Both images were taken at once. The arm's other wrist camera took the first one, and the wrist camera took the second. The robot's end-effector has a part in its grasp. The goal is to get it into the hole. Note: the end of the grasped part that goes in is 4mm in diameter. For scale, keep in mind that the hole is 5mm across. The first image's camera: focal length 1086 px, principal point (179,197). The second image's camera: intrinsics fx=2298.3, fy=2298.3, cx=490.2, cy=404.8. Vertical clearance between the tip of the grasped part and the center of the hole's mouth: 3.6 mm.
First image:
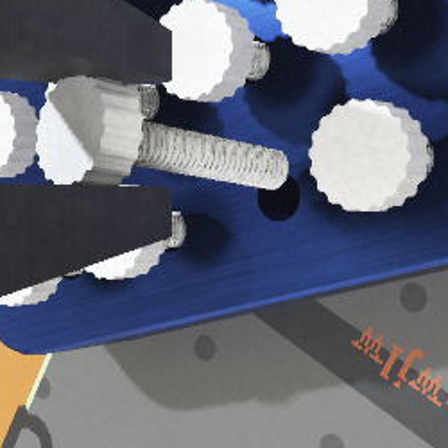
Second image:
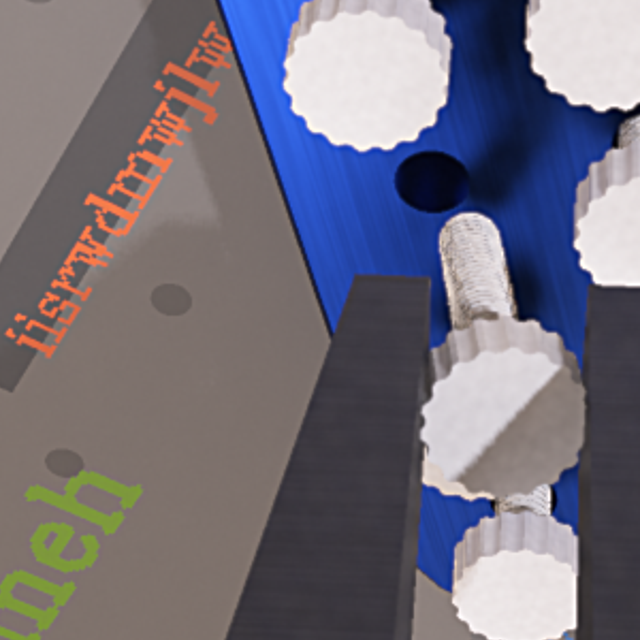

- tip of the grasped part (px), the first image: (274,169)
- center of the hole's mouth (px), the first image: (278,196)
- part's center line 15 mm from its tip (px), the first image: (157,146)
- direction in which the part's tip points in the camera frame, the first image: [0.74, 0.12, 0.66]
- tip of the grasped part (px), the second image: (468,239)
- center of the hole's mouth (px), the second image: (432,182)
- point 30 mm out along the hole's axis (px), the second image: (404,493)
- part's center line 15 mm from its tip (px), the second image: (490,345)
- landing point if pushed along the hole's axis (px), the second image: (471,206)
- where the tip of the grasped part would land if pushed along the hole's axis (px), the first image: (294,170)
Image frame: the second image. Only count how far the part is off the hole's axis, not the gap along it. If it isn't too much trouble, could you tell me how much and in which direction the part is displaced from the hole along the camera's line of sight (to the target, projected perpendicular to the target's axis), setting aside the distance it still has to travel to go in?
1.7 mm away from the camera
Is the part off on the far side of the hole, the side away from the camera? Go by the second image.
Yes
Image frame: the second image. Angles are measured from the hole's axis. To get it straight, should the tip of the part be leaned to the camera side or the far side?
Lean it 12° to the camera side.
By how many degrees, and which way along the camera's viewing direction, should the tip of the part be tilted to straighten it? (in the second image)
12° toward the camera
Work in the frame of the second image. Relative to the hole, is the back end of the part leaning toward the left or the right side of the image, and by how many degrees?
Toward the right side, 6 degrees
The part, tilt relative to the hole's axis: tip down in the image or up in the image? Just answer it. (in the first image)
down
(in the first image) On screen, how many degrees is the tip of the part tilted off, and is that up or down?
7°, down
